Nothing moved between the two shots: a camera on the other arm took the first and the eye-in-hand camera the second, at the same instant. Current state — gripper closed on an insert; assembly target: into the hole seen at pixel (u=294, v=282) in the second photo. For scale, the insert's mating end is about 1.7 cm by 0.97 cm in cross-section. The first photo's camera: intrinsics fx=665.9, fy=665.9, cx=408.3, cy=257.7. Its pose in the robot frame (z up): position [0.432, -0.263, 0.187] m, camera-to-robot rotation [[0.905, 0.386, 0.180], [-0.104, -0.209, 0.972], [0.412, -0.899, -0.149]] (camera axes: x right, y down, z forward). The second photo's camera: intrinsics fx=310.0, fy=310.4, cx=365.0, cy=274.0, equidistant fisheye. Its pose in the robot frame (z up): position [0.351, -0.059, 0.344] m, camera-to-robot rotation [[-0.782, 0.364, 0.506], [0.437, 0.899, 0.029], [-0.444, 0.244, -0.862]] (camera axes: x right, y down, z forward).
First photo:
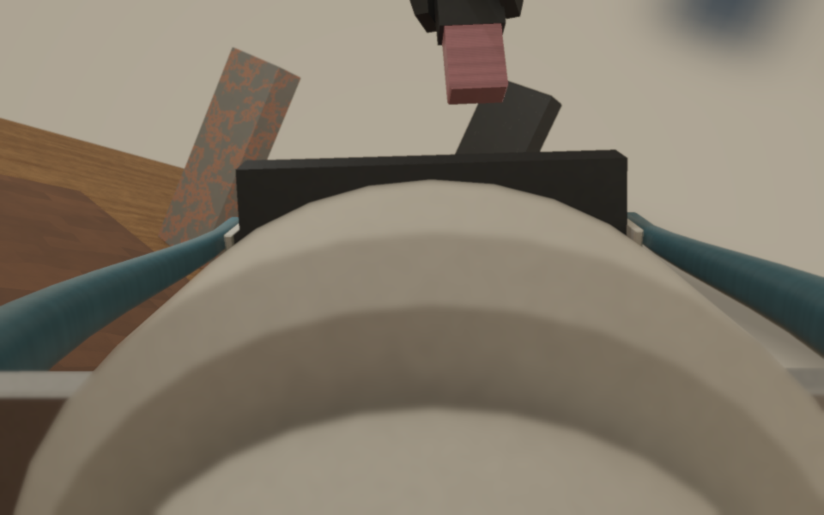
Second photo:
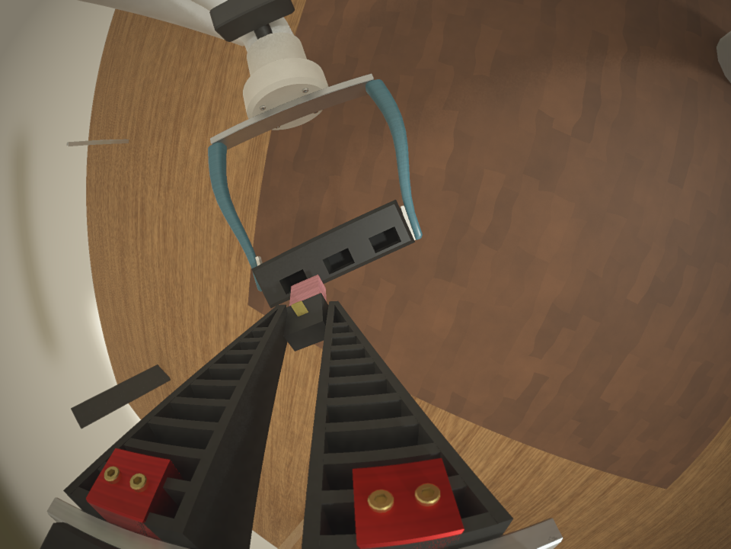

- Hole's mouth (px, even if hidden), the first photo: (521, 154)
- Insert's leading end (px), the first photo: (477, 95)
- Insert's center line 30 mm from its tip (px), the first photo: (468, 9)
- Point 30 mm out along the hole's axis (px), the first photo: (520, 49)
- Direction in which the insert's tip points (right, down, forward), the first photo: [0.06, 0.96, -0.27]
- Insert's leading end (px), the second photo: (308, 286)
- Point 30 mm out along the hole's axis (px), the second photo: (281, 291)
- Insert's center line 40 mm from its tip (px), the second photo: (308, 330)
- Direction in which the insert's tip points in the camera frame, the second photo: [-0.15, -0.48, 0.86]
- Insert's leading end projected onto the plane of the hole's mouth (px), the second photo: (314, 281)
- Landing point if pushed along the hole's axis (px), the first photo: (478, 156)
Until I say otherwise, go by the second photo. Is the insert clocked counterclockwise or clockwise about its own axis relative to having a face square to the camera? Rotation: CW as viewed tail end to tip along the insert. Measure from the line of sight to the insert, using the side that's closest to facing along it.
Counterclockwise
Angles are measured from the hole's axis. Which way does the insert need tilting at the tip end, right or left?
Right
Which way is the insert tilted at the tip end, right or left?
Left
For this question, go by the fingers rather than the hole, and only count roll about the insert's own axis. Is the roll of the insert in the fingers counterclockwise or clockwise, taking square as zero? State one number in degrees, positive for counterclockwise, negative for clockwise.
+19
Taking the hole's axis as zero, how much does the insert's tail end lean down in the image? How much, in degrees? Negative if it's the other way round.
+20
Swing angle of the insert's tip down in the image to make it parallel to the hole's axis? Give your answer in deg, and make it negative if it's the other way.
+20
